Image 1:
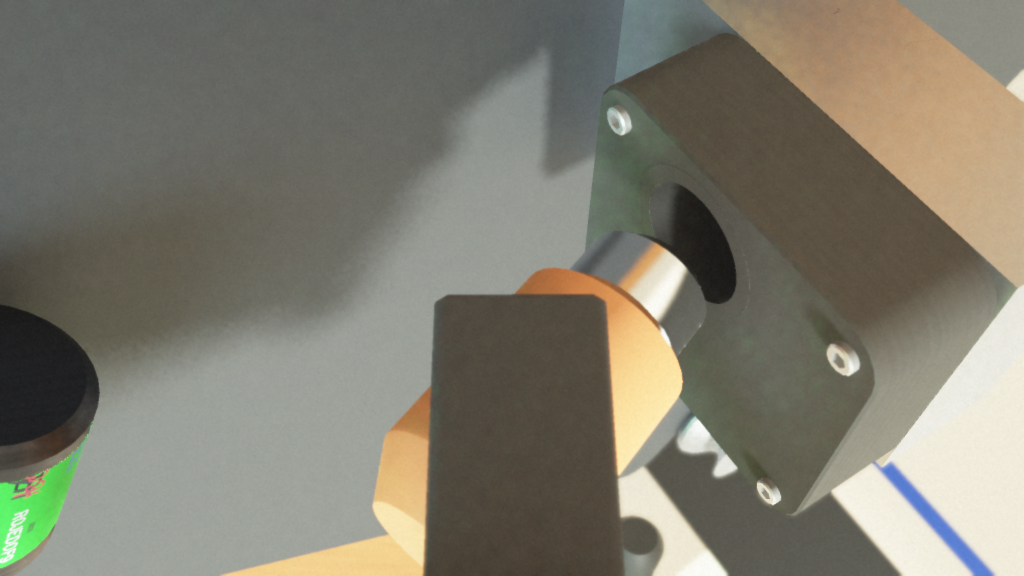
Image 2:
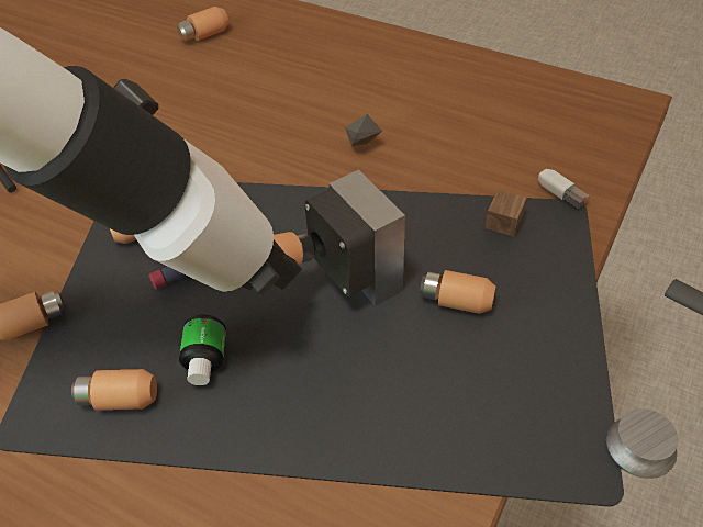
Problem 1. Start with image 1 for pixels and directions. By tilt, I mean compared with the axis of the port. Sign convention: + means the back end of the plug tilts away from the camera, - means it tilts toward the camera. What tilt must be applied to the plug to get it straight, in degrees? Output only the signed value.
+10
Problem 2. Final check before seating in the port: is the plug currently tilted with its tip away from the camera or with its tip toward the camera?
It is tilted with its tip 10° away from the camera.
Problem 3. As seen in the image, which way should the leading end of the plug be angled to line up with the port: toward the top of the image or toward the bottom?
bottom
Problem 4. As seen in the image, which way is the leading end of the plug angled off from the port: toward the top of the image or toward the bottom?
top
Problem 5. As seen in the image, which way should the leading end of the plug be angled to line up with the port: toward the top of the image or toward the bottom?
bottom
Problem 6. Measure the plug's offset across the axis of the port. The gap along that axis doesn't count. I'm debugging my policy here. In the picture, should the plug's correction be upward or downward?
Upward
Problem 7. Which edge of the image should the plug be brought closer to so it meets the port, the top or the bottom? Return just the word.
top
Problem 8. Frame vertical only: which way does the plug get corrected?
Toward the top
